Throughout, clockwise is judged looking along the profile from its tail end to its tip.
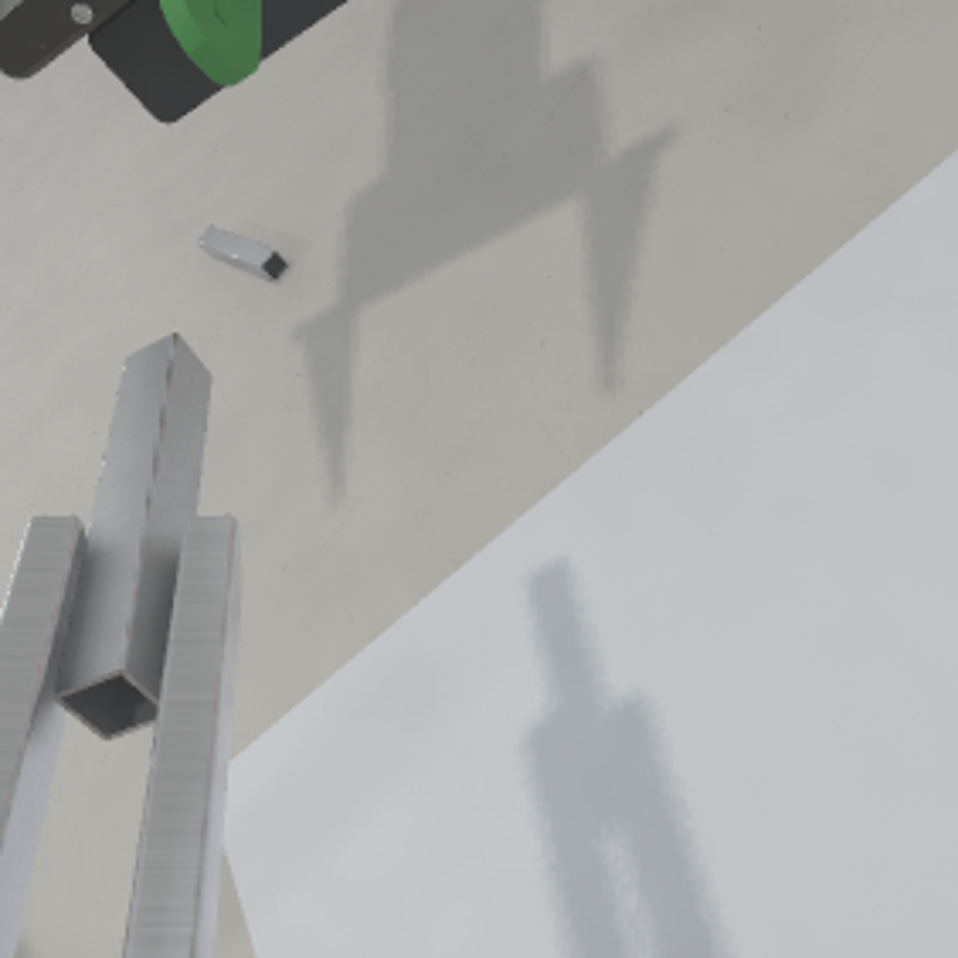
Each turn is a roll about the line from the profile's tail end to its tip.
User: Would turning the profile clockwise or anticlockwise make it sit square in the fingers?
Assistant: clockwise

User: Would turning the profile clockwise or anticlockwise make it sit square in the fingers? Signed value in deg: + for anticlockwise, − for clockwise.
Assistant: -30
